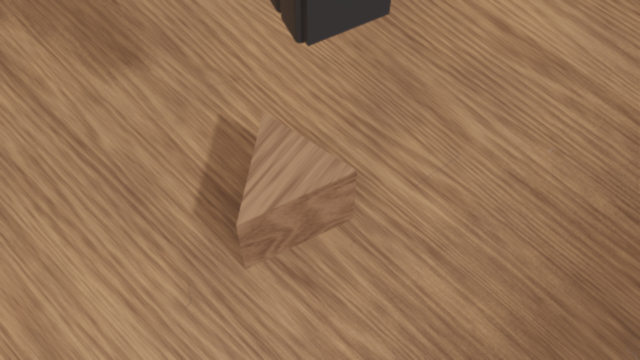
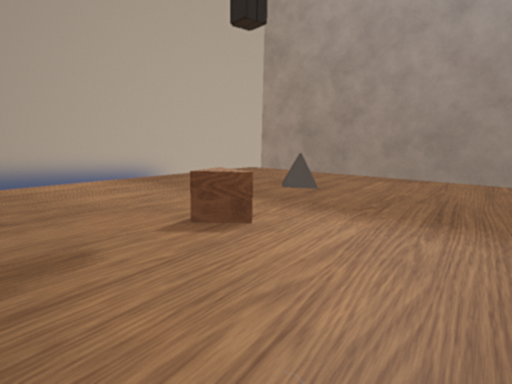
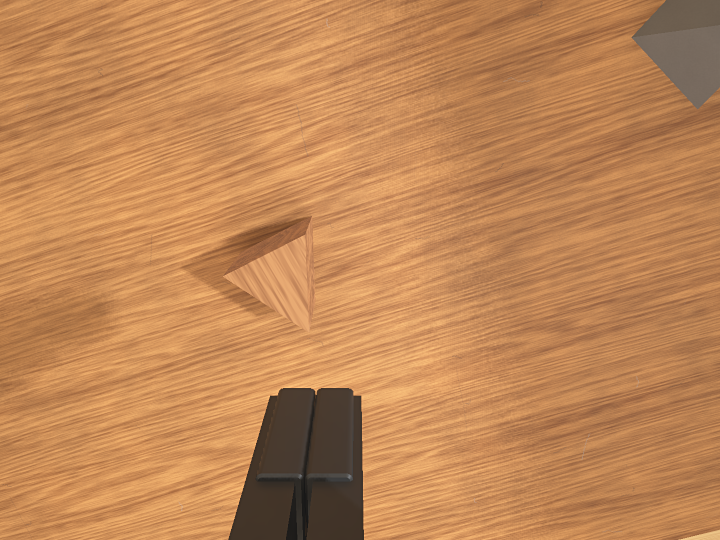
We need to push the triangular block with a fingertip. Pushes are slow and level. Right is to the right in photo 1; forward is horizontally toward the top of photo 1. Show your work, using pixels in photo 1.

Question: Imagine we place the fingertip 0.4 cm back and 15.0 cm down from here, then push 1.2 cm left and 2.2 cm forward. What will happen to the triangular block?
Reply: Center of mass: [287, 193]
Path: [322, 268] to [293, 216]
The line of the push goes through the center of mass.
That leaves almost no lever to turn it.
Answer: It slides along with almost no turn.
